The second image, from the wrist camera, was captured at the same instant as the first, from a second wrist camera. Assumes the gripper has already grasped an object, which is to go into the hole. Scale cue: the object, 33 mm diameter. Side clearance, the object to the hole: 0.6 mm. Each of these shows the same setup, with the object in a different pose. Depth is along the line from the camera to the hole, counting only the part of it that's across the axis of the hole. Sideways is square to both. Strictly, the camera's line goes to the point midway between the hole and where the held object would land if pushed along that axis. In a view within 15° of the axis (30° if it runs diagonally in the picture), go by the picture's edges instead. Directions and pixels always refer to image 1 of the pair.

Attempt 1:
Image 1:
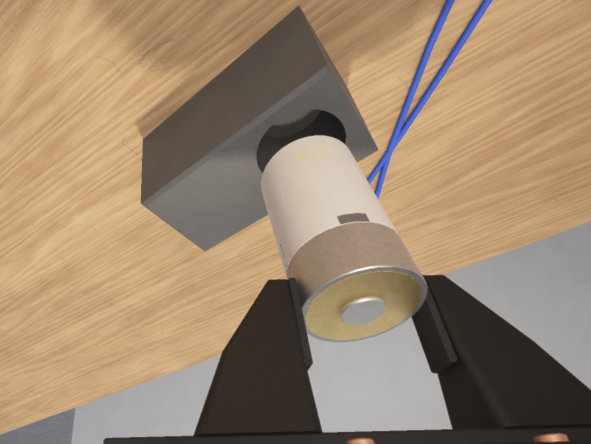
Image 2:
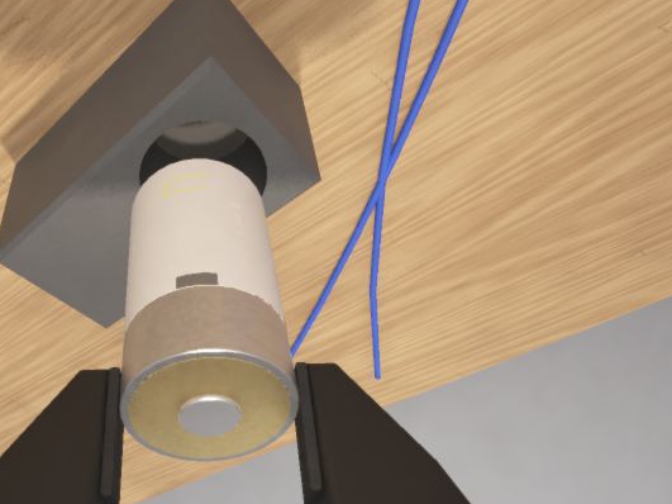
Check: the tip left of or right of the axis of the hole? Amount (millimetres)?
left, 1.0 mm

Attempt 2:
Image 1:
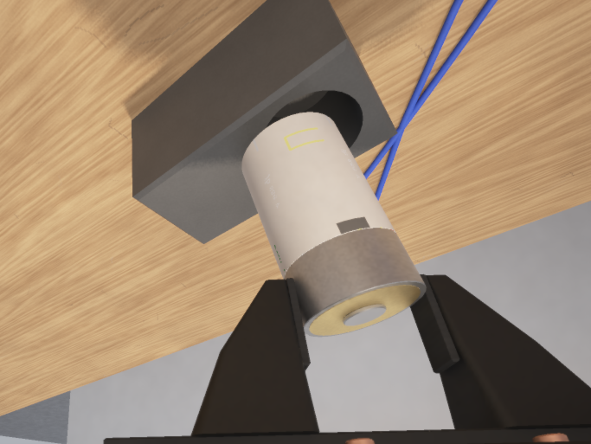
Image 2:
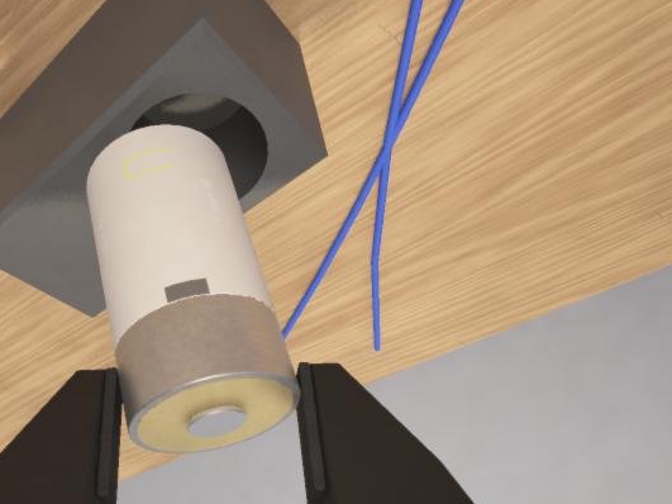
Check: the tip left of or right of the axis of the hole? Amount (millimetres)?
left, 8.6 mm

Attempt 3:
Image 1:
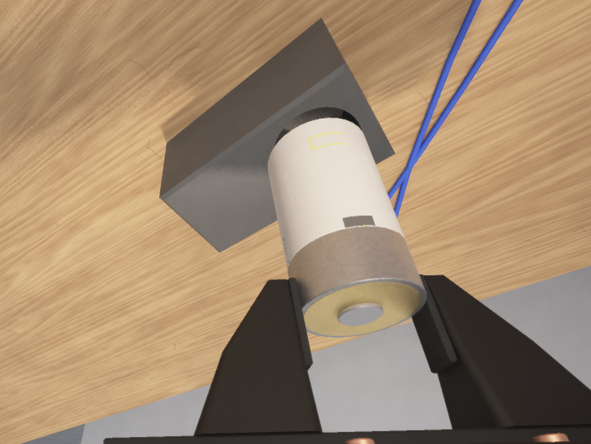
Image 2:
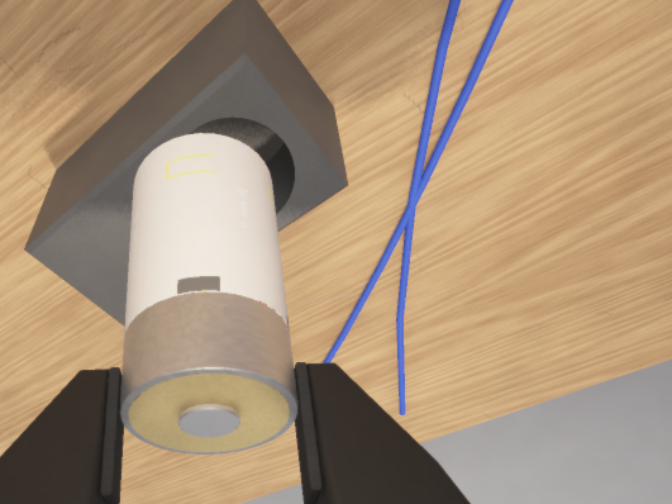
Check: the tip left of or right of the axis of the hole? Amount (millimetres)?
left, 1.5 mm

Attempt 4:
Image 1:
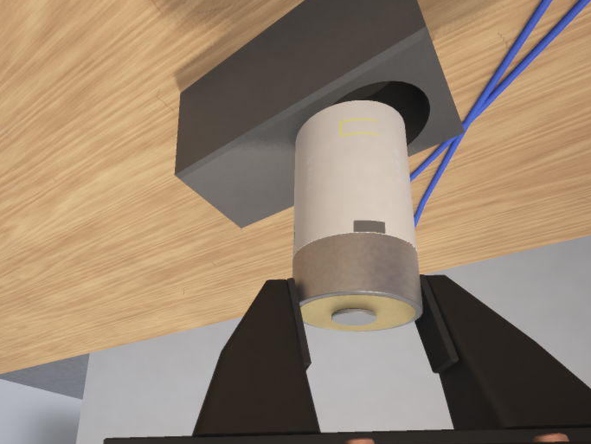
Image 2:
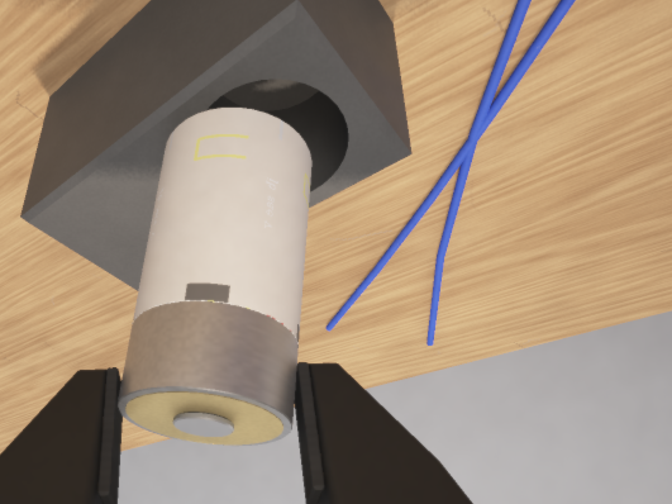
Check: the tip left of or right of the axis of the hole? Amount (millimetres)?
left, 7.1 mm
